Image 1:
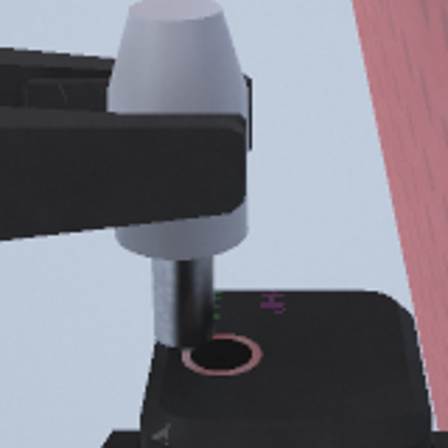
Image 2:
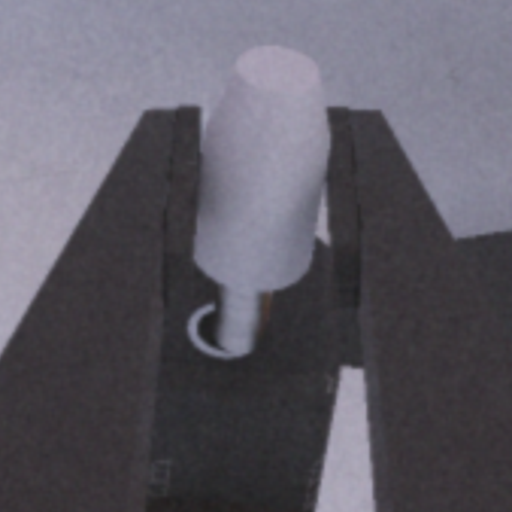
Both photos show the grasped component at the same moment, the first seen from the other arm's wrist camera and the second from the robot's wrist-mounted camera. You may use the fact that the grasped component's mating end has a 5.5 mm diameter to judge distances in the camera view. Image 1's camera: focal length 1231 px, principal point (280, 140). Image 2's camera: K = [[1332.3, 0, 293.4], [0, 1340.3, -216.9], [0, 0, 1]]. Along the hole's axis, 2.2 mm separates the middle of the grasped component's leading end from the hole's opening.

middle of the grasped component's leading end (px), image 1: (184, 340)
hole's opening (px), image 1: (221, 354)
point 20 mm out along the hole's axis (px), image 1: (218, 153)
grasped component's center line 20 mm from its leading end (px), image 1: (179, 134)
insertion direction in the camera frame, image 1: [0.00, 0.93, 0.36]
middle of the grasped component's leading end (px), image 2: (237, 337)
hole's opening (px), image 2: (224, 330)
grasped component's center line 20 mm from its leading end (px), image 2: (262, 169)
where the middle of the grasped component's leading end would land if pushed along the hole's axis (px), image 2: (235, 355)
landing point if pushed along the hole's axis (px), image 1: (185, 361)

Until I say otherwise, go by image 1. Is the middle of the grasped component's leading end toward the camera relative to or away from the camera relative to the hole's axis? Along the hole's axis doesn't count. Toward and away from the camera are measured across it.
toward

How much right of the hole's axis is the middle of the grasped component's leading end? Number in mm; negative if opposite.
-3.3
